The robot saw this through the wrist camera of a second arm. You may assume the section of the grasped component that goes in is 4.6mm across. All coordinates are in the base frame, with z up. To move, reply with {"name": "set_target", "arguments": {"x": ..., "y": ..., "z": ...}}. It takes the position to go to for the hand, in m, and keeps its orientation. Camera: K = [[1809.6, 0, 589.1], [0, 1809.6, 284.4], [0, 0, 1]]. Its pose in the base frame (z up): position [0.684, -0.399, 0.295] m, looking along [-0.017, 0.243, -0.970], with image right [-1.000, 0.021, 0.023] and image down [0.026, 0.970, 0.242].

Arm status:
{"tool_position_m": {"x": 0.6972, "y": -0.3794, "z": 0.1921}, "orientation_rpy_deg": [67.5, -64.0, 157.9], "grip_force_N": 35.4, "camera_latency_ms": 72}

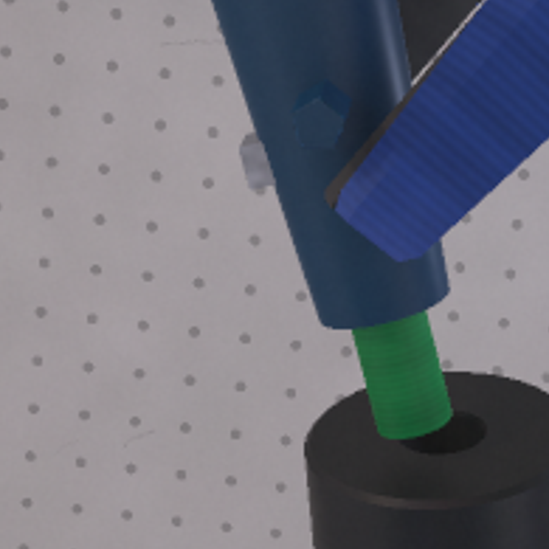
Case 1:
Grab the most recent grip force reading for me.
35.4 N

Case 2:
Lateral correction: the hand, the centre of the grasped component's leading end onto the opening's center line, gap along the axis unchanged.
{"name": "set_target", "arguments": {"x": 0.6959, "y": -0.3800, "z": 0.1888}}
